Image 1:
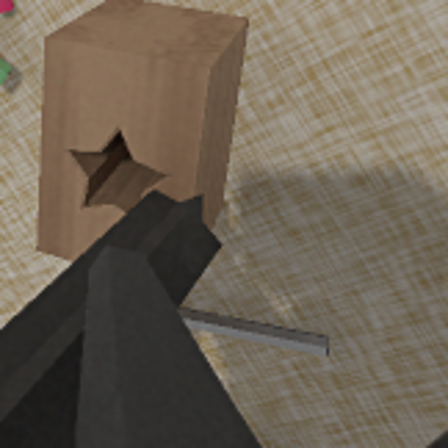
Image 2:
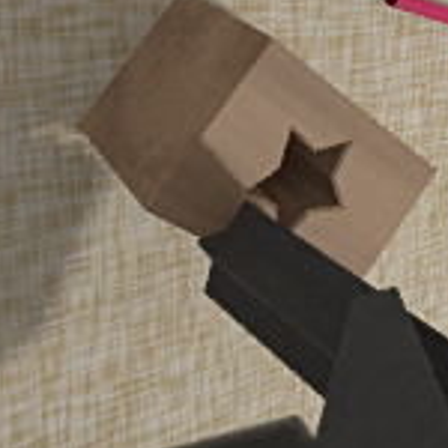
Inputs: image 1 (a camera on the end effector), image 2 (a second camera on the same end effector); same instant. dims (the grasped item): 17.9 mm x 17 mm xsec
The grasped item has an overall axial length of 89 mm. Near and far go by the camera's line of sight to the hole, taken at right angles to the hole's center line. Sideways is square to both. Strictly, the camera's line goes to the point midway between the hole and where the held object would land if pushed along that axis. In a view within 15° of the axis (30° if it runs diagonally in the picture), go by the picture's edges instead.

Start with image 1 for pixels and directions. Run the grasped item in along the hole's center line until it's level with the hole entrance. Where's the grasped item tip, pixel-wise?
[182, 221]
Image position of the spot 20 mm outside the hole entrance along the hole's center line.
[77, 226]
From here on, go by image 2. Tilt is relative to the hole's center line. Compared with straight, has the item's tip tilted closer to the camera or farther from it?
Closer to the camera.
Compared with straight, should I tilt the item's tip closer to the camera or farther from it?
Farther from the camera.
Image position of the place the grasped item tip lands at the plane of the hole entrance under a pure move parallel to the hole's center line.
[232, 243]
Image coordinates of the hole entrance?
[303, 183]
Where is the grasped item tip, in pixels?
[234, 246]
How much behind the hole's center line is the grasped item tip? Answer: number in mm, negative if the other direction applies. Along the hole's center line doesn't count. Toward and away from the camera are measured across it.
-2.8
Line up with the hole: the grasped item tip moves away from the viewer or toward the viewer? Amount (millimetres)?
2.8 mm away
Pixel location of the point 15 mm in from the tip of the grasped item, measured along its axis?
[284, 284]
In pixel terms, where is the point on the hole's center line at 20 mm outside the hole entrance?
[362, 231]
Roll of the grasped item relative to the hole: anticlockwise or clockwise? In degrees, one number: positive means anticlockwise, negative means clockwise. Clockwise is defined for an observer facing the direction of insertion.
-24
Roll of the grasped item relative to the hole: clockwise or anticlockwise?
clockwise
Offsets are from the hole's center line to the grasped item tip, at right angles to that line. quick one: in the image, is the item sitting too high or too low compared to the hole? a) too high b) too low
b
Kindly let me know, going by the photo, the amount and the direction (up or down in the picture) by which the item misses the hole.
Down, 16.7 mm
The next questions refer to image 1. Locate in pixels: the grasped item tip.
[181, 224]
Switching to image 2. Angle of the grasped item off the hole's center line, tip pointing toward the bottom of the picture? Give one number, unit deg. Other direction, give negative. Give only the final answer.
6
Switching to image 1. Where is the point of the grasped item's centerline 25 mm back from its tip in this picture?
[133, 279]
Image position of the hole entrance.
[114, 179]
